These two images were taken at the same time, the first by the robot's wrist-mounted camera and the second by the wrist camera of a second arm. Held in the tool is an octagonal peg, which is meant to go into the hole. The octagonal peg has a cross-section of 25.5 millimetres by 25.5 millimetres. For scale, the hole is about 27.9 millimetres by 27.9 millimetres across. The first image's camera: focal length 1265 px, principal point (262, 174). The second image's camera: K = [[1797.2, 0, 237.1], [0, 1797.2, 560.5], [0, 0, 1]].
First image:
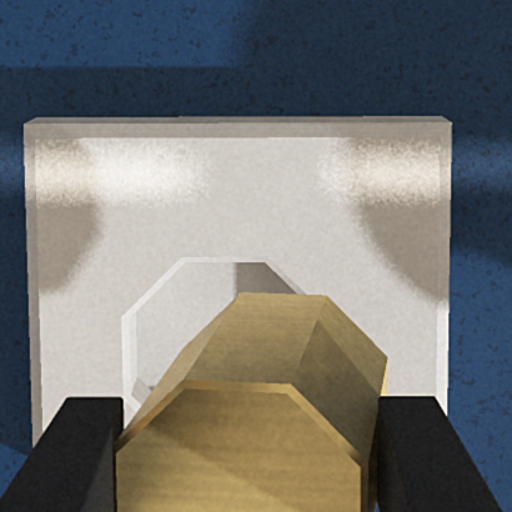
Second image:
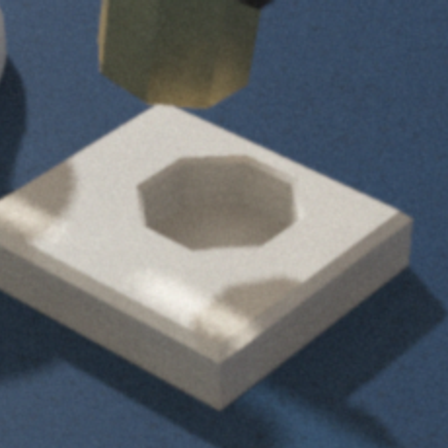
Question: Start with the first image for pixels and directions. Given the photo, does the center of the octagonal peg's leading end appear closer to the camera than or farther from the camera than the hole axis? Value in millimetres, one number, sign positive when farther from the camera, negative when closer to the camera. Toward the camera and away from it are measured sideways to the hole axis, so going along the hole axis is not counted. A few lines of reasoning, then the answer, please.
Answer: The first image: leading end at (284, 391), hole at (225, 358)
The second image: leading end at (172, 64), hole at (220, 201)
Let g be the gap along the axis, d the offset away from the first image's camera, and s the offset to the right in the first image
s ≈ 8.1 mm
In the first image it looks 3.3 mm out along the axis: 0.28 g + 0.96 d - 0.08 s = 3.3
In the second image it looks 23.2 mm out along the axis: 0.83 g + 0.42 d + 0.38 s = 23.2
Solving: g = 26.0 mm, d = -3.5 mm
Answer: -3.5
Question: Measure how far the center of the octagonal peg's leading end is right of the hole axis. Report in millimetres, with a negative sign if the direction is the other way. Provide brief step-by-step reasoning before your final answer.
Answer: Leading end at (284, 391), hole at (225, 358)
Gap along the axis ≈ 26.1 mm
Pushed straight in, it lands at (282, 336)
Its miss has a component of 55.9 px right
Scale that way ≈ 6.9 px/mm
Offset = 55.9 / 6.9 = 8.1 mm
Answer: +8.1
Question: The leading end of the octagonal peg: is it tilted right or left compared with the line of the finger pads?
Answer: Right
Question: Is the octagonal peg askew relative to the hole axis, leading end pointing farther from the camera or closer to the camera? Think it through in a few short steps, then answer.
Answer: Leading end at (284, 391)
30 mm back along its center line: (244, 490)
If it were straight, that would be at (289, 482)
The difference has a component of 11.0 px farther from the camera
At about 9.49 px/mm, that's 11.0 / 9.49 = 1.2 mm
Its back end leans asin(1.2 / 30) = 2° that way, so its leading end points closer to the camera
Answer: Closer
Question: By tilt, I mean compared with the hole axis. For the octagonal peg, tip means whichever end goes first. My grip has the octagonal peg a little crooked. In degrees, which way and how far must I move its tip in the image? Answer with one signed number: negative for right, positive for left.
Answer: 9°
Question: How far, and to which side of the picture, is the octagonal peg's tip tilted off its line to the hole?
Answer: 9° to the right
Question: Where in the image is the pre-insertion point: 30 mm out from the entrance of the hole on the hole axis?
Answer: (217, 426)
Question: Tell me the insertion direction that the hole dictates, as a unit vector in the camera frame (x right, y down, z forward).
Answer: [0.00, -0.13, 0.99]
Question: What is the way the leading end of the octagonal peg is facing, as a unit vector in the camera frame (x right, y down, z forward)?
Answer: [0.15, -0.17, 0.97]
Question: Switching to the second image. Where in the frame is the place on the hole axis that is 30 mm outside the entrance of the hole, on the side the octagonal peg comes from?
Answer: (220, 53)
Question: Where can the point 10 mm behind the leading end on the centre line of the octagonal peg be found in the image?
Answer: (179, 14)
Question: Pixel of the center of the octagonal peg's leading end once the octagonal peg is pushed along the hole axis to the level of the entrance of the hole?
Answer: (174, 192)
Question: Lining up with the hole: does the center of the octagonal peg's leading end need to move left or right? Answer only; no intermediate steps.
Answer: Right
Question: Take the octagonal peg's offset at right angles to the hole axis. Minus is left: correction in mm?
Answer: 8.3 mm
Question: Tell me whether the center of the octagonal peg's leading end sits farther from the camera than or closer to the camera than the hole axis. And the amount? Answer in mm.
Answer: 3.0 mm farther
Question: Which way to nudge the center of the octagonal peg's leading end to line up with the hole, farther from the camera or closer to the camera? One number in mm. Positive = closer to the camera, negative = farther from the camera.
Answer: +3.0
